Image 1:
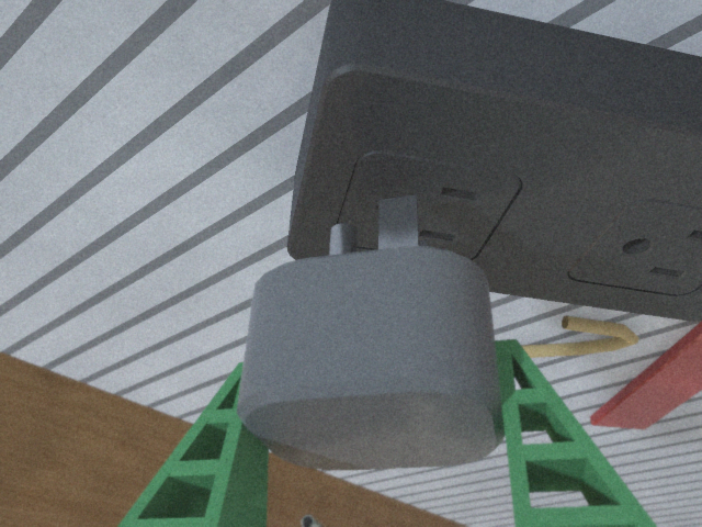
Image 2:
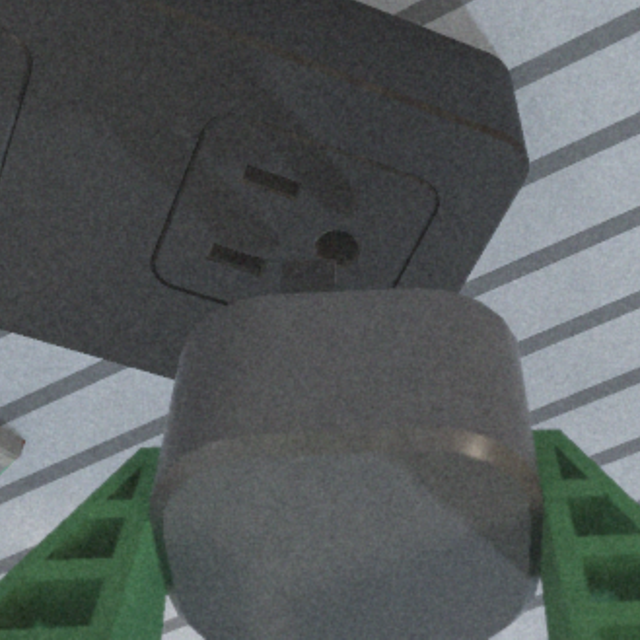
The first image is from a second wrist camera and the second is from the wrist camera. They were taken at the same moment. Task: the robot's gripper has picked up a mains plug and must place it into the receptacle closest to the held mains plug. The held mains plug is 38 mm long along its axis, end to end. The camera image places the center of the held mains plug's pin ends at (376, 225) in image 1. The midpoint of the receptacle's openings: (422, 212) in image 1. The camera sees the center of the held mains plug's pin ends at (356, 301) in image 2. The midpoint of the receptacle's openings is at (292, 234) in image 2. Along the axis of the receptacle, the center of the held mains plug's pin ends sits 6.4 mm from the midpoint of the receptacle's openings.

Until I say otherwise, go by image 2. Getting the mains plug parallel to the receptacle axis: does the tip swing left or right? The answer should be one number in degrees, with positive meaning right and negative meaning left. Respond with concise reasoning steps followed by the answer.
Tip at (356, 301)
30 mm back along its center line: (352, 492)
If it were straight, that would be at (352, 492)
The difference has a component of 0.0 px right
At about 9.94 px/mm, that's 0.0 / 9.94 = 0.0 mm
Its tail end leans asin(0.0 / 30) = 0° that way
Answer: 0
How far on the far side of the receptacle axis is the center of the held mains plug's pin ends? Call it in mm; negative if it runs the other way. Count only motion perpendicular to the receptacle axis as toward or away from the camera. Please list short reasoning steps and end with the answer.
Image 2: tip at (356, 301), receptacle at (292, 234)
Image 1: tip at (376, 225), receptacle at (422, 212)
Let g be the gap along the axis, d the offset away from image 2's camera, and s the offset to the right in image 2
s ≈ 8.3 mm
In image 2 it looks 7.4 mm out along the axis: 0.59 g + 0.8 d - 0.04 s = 7.4
In image 1 it looks 1.8 mm out along the axis: 0.77 g - 0.63 d = 1.8
Solving: g = 6.4 mm, d = 5.0 mm
Answer: 5.0
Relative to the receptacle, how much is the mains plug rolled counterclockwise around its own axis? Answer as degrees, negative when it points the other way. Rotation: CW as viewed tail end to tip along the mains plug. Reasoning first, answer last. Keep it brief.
Across its tip, its midline runs from (289, 304) to (422, 299)
Matched to the receptacle, that would run from (293, 281) to (416, 321)
So it's rolled about 26° counterclockwise
Answer: 26
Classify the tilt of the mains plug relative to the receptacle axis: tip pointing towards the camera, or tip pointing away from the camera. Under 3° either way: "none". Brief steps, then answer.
If it were straight, the mains plug would be seen about 40° from end-on
It's seen about 40° from end-on
Its tail end leans 40 - 40 = 0°
Answer: none
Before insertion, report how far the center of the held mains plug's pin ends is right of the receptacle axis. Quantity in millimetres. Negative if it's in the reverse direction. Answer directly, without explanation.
8.3
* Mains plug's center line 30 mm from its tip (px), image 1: (374, 382)
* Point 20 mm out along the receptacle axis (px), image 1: (426, 304)
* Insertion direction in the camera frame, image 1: [0.03, -0.82, 0.57]
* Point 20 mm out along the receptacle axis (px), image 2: (281, 342)
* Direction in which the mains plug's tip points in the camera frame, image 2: [-0.03, -0.55, 0.84]
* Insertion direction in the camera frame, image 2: [-0.03, -0.55, 0.84]
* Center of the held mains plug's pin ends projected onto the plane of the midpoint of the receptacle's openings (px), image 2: (356, 269)
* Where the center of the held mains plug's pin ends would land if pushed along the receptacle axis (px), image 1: (376, 198)
